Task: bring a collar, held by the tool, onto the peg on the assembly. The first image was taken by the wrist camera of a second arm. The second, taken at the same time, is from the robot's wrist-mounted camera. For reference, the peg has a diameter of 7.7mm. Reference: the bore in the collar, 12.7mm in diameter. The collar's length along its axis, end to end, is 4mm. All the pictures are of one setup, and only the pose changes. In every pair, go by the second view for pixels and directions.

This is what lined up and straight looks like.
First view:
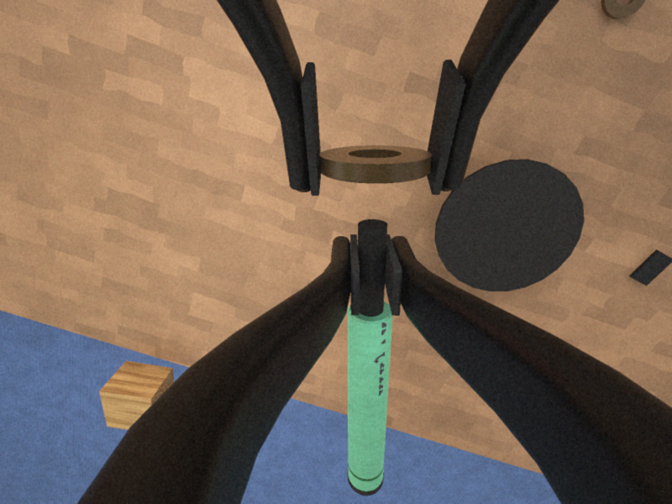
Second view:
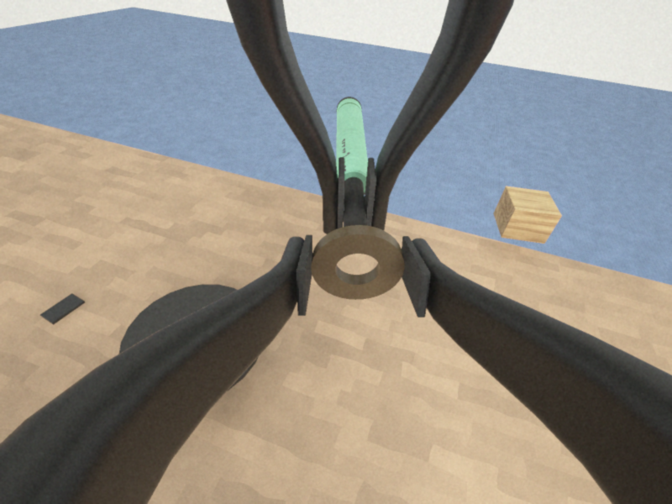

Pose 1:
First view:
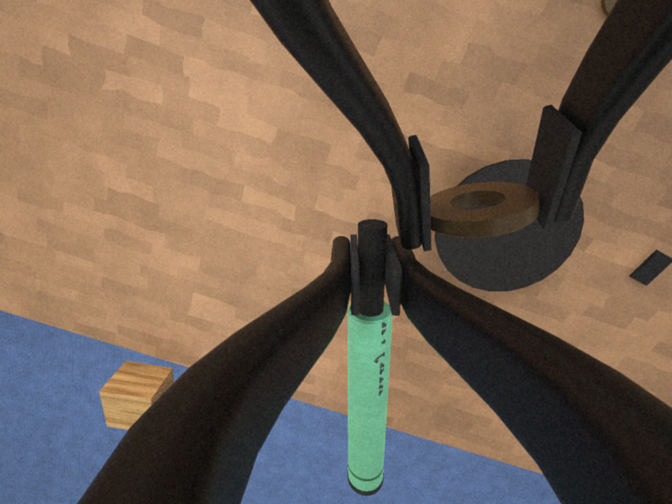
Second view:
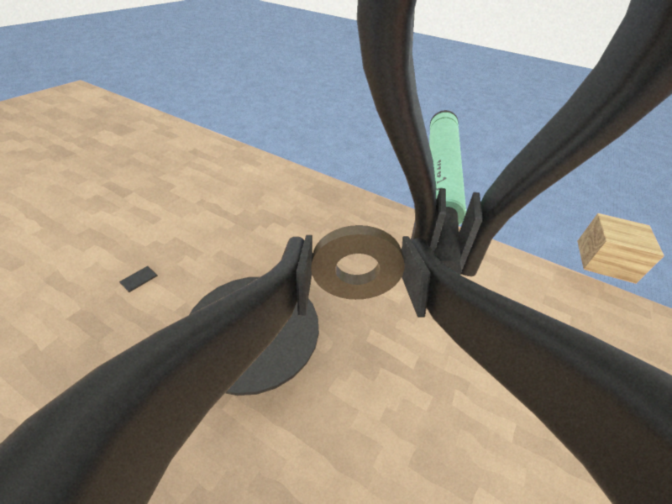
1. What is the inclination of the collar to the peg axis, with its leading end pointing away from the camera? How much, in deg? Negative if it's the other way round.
0
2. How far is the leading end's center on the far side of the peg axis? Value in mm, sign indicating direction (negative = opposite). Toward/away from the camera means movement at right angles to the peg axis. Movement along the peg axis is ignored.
-3
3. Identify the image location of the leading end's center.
(357,259)
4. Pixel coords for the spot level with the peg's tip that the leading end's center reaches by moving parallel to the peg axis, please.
(358,253)

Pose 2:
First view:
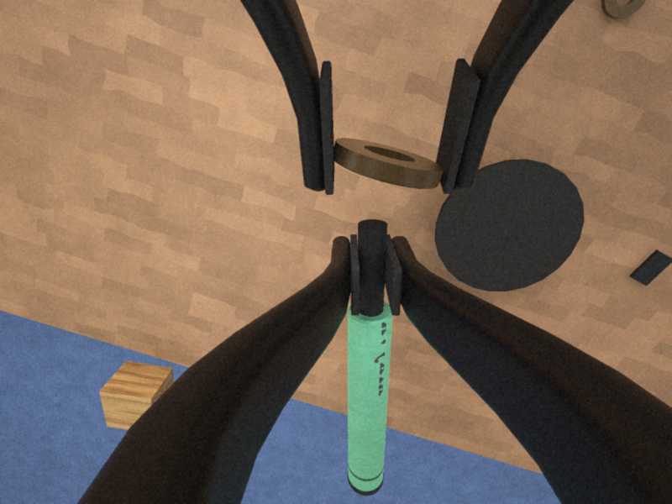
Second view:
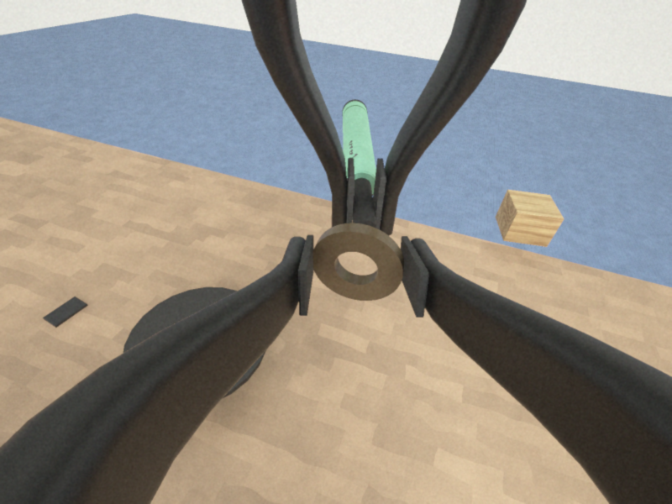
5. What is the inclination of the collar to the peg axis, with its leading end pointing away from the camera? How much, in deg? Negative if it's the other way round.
2
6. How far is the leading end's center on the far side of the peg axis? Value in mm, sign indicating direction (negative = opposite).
0
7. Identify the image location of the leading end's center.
(358,259)
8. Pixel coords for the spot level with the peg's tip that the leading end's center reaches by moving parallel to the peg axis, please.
(357,229)

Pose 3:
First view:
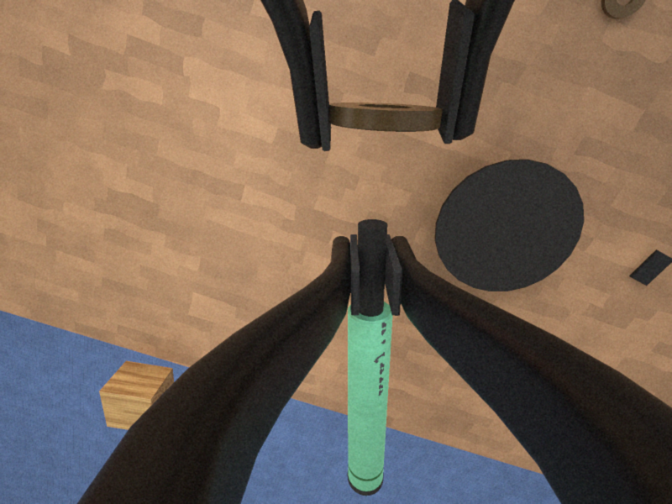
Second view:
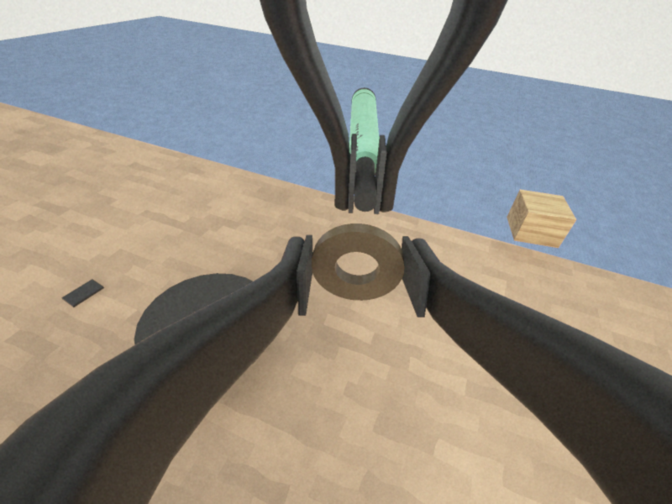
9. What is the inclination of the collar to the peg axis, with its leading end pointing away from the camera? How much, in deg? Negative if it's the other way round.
1
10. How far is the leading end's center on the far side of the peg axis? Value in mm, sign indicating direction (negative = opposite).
4
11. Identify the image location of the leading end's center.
(357,259)
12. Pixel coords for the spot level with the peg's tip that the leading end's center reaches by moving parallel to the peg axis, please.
(358,211)

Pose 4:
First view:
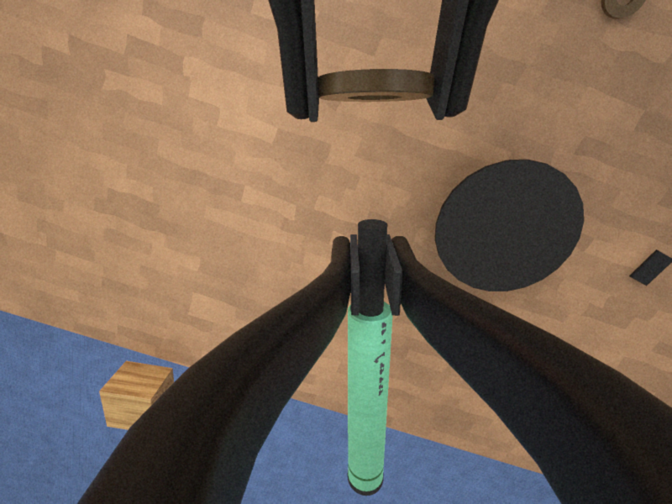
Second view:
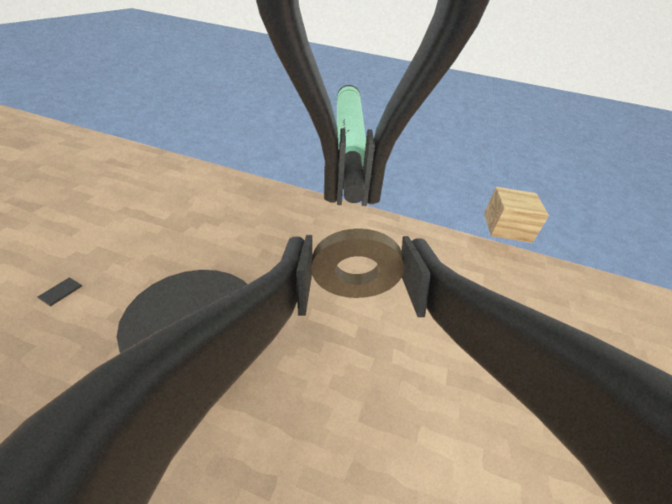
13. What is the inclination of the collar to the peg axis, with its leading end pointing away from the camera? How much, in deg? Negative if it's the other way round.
-6
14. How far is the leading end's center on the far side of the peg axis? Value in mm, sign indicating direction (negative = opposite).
3
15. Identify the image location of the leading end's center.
(357,260)
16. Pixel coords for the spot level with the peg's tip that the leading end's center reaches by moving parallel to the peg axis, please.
(353,202)

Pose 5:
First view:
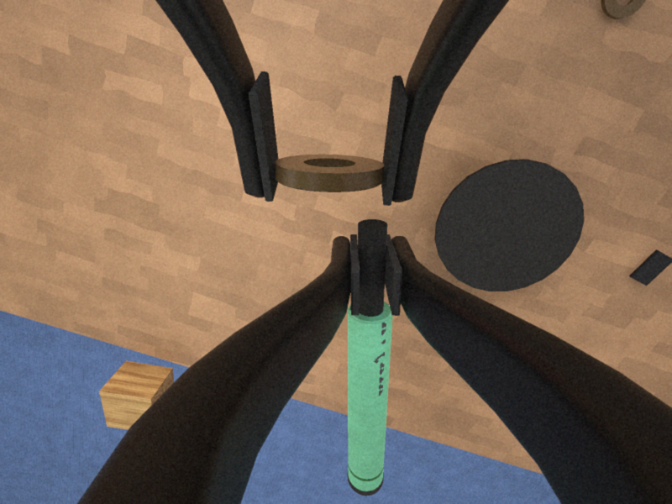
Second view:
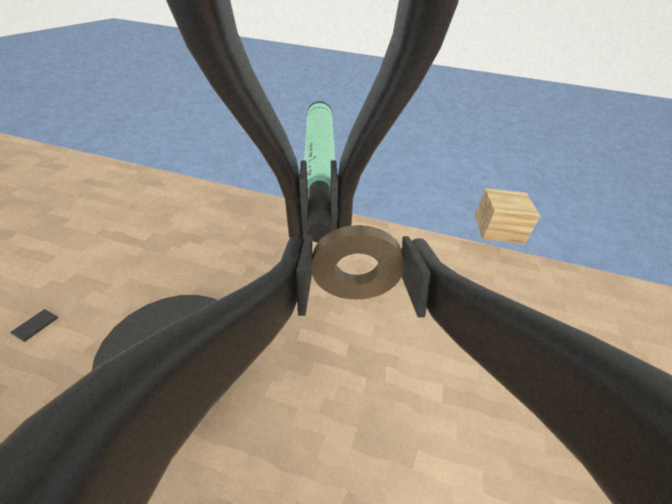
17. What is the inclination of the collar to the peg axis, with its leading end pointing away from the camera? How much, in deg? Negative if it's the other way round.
-1
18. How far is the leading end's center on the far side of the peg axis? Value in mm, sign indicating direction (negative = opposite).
1
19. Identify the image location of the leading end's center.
(357,259)
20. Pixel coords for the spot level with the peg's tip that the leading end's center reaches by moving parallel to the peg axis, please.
(354,234)
